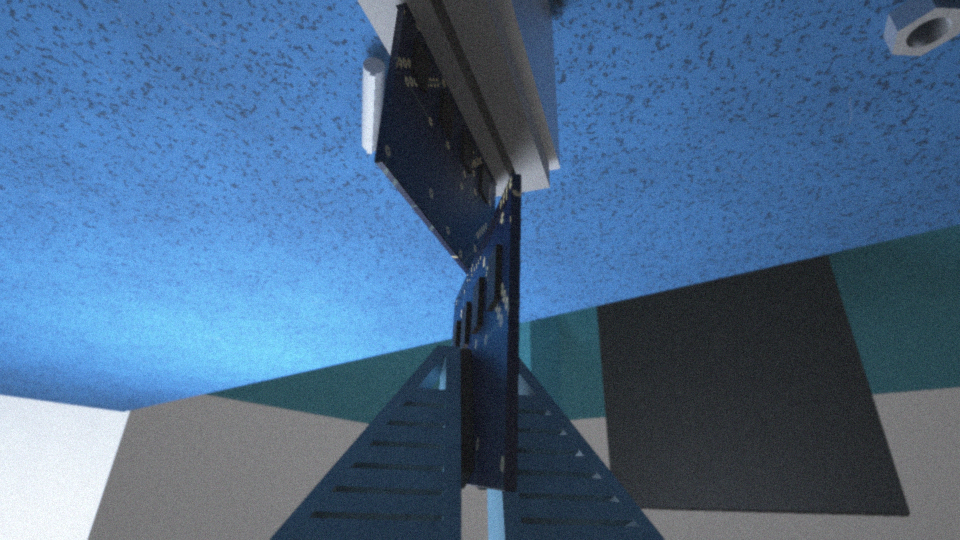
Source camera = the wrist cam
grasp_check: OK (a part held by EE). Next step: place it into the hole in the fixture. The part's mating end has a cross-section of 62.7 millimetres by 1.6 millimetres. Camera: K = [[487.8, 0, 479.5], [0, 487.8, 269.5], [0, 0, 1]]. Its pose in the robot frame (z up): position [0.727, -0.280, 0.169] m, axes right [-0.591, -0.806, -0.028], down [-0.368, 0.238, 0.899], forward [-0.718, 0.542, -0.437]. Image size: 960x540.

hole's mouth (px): (483, 108)
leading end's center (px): (479, 255)
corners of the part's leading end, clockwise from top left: (509, 176), (519, 177), (461, 300), (455, 300)
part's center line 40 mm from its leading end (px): (468, 456)
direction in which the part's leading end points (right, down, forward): [0.05, -0.92, 0.39]
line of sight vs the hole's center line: 45.8°
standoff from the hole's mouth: 41 mm
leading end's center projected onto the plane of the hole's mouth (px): (483, 108)
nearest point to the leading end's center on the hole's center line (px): (478, 255)
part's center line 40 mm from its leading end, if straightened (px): (472, 455)

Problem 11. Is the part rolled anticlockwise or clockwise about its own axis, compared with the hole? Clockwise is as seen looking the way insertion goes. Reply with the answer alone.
clockwise

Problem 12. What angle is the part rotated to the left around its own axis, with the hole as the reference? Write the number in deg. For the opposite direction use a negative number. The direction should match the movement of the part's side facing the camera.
-29.2

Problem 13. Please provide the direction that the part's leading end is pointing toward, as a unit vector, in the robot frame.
[0.03, -0.05, -1.00]

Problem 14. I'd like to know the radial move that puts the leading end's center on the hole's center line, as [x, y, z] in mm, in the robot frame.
[0.0, 0.1, 0.0]

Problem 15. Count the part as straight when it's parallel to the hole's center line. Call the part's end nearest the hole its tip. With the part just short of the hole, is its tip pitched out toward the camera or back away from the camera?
Out toward the camera

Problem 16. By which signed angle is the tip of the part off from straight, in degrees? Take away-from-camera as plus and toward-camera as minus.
-3.0°

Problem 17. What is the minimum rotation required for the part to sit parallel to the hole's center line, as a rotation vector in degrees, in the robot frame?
[3, 2, 0]
